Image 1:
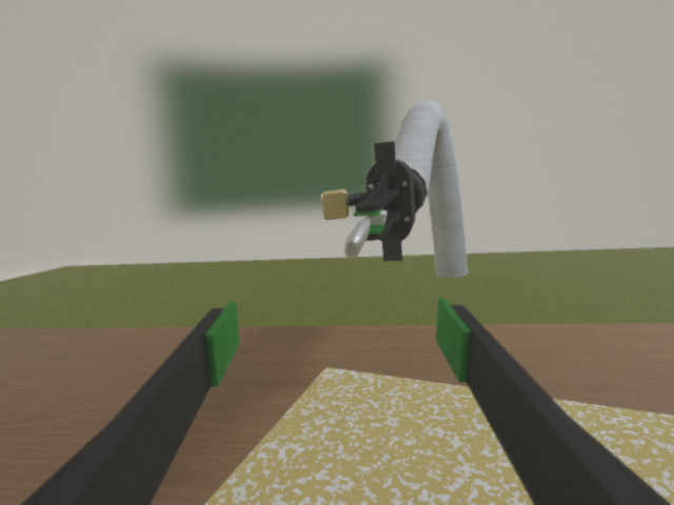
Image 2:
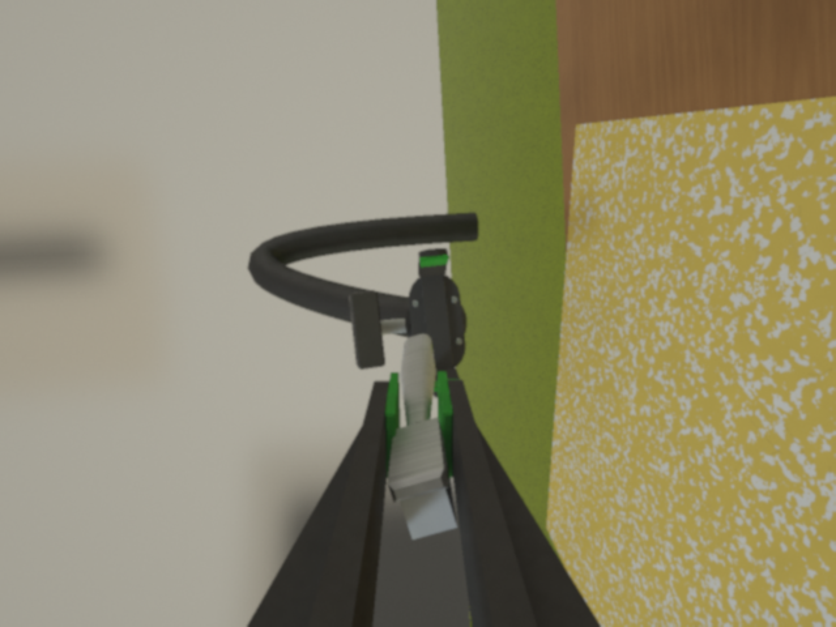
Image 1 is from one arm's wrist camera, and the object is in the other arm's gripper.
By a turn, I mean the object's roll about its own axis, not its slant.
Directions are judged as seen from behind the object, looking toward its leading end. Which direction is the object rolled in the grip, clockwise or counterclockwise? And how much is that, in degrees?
Counterclockwise, 15.7 degrees

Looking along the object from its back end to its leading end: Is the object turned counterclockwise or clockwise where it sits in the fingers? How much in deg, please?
Counterclockwise, 15.7 degrees

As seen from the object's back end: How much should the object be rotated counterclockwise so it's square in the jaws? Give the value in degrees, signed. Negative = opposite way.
-15.7

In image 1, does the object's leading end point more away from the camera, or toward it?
Toward

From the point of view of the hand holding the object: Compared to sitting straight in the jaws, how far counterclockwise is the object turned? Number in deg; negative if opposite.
15.7
